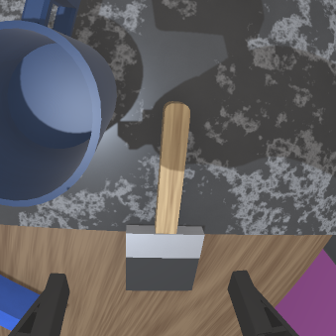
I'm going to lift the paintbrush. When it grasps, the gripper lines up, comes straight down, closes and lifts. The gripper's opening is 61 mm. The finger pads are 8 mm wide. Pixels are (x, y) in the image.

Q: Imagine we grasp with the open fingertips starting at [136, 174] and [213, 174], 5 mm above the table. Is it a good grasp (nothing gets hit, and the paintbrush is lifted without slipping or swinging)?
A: Yes.
